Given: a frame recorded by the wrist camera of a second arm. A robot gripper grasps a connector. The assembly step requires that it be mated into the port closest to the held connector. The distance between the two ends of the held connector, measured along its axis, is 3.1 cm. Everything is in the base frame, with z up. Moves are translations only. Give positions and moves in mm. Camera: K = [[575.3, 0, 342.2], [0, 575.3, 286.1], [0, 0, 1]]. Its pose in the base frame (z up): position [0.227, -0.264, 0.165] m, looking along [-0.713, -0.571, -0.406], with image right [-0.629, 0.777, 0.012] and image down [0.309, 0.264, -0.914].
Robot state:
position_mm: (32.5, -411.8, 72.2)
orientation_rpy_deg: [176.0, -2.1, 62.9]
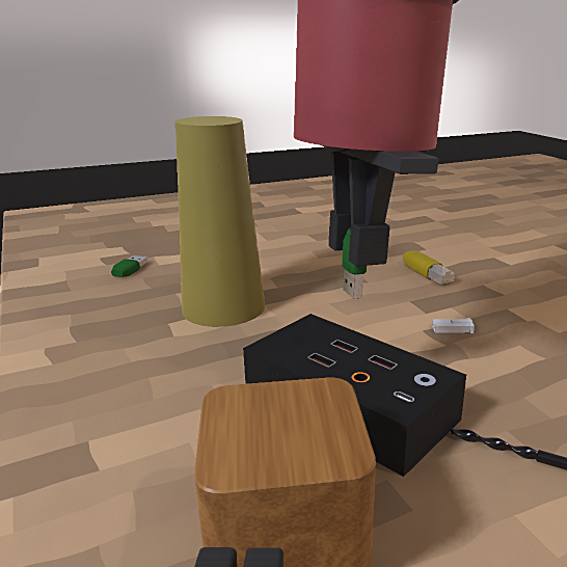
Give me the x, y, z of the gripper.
(32.5, -411.8, 72.2)
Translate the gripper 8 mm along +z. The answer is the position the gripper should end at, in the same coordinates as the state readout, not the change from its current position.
(32.5, -411.8, 80.2)
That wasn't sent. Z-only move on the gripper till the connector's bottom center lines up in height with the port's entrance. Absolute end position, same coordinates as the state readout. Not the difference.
(32.5, -411.8, 44.0)
